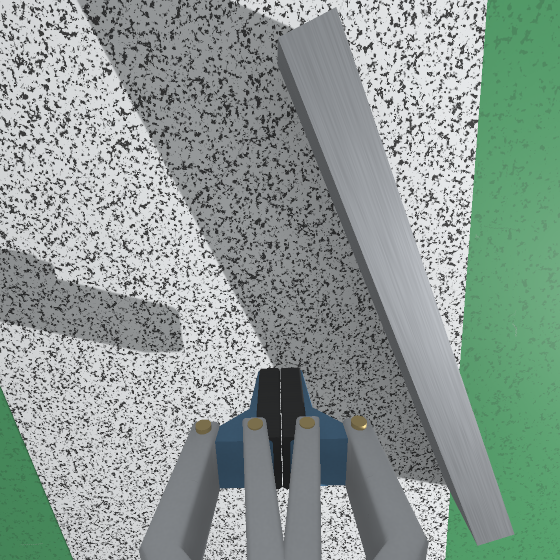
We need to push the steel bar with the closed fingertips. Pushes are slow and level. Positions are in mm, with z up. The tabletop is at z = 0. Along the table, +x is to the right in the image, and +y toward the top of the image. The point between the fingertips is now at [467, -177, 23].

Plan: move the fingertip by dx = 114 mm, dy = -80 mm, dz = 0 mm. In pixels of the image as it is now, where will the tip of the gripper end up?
[529, 534]

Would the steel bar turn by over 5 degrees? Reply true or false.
true

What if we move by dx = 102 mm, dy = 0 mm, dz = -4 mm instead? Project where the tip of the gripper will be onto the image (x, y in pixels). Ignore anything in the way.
[536, 381]
